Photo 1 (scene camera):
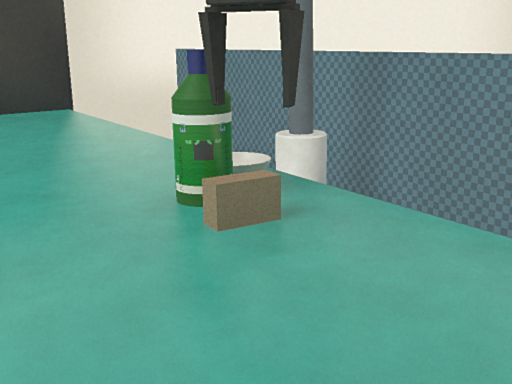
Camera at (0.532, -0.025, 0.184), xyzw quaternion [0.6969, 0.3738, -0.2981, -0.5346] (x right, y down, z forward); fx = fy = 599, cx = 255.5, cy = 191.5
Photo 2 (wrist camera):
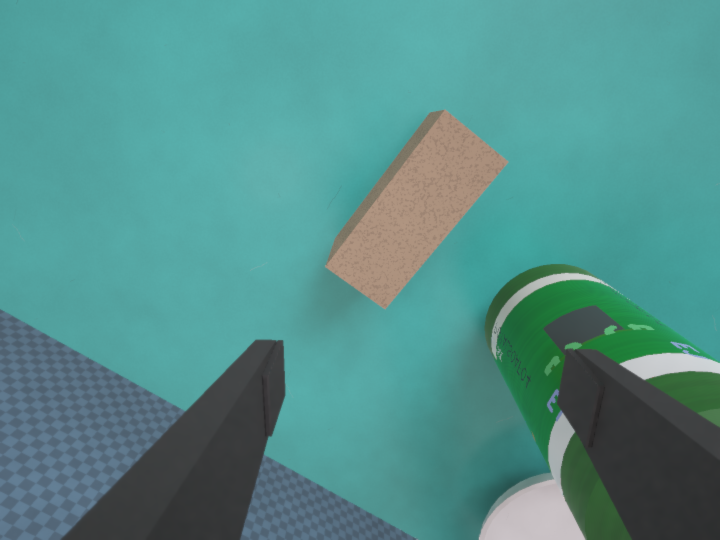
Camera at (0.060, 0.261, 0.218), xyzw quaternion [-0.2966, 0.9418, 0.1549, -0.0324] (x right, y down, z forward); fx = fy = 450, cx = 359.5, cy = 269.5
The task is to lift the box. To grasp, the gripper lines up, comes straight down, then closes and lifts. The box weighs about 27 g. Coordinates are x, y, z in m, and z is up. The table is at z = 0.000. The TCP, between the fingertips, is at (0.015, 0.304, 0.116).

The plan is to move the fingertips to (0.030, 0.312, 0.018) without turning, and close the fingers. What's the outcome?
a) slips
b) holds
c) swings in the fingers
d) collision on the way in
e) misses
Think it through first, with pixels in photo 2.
Open fingertips: (289, 254) and (442, 258)
Their height above the table: 0.018 m
Way in: clear.
The fingers overlap it by 0.029 m from their tips.
Width at the pads: 0.040 m
Once gripped, the pads press on it about 10° from head-on.
Weight: about 27 g
Center of mass: (408, 205), 0.029 m horizontally from the middle of where it's gripped
The pads can hold that.
Answer: b
